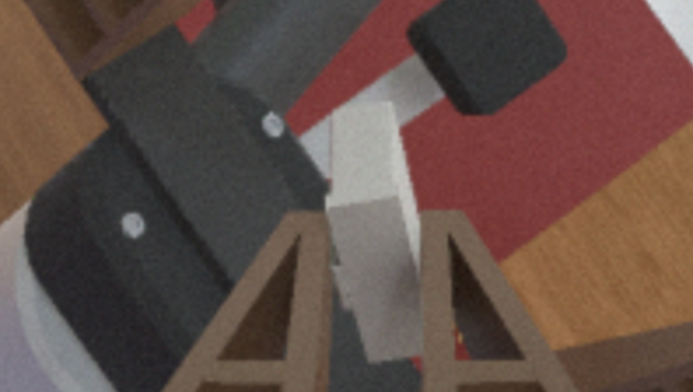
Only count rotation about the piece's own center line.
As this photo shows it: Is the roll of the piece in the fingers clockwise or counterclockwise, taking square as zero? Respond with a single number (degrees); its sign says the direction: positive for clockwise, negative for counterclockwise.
-10
